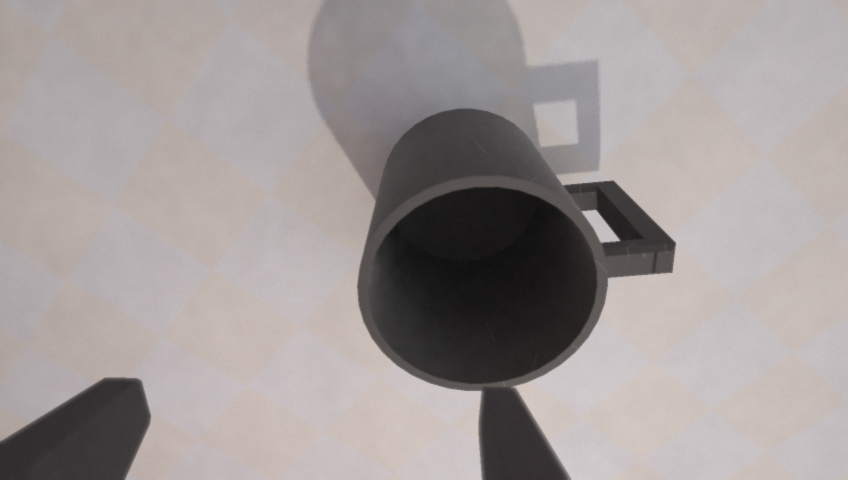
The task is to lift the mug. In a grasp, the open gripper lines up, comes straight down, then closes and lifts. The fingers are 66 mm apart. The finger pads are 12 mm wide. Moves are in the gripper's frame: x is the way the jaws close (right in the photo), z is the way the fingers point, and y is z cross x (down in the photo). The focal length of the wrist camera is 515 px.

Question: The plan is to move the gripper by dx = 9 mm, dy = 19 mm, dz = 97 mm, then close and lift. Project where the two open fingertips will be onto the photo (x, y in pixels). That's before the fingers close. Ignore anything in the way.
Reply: (304, 258) and (475, 263)

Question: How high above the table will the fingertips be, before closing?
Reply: 73 mm

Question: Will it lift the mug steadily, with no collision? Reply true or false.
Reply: true

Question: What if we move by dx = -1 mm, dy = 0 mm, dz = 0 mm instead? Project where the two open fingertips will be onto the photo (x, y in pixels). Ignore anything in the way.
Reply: (139, 398) and (472, 406)

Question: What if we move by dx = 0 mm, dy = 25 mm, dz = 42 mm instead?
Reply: (234, 363) and (460, 368)

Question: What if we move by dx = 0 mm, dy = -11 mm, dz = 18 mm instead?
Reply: (175, 301) and (476, 309)

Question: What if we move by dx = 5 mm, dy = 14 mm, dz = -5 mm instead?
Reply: (172, 471) and (500, 479)

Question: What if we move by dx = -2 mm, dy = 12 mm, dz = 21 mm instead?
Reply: (191, 374) and (461, 380)

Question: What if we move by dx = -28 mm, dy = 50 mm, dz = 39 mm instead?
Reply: (149, 432) and (364, 437)

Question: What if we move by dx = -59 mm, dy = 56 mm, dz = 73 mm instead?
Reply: (114, 371) and (292, 375)

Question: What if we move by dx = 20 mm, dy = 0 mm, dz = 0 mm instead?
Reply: (247, 401) and (580, 409)
